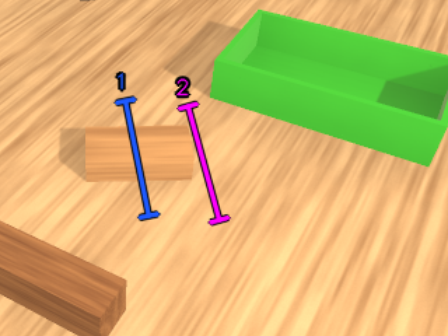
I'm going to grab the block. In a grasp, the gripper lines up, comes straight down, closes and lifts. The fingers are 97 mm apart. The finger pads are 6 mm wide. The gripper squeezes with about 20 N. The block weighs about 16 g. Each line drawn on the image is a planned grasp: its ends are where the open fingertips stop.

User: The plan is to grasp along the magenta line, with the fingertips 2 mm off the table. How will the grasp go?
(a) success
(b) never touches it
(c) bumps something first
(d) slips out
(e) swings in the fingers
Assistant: b
